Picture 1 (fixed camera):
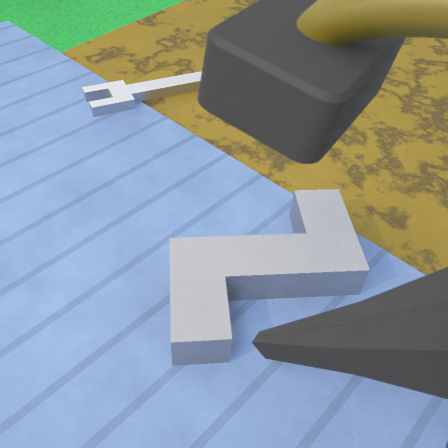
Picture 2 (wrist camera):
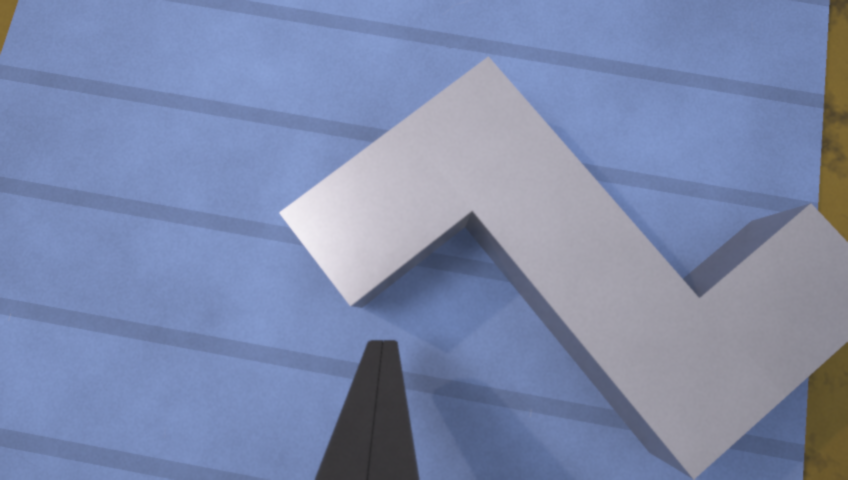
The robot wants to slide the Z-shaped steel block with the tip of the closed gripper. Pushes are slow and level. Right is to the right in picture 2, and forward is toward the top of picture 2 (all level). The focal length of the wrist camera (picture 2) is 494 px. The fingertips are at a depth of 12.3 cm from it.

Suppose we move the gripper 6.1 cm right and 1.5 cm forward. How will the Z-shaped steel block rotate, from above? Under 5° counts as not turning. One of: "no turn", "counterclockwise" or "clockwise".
counterclockwise

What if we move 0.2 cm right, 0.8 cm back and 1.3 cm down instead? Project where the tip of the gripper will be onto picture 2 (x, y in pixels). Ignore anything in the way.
(395, 379)

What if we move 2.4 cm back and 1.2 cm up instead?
(378, 468)
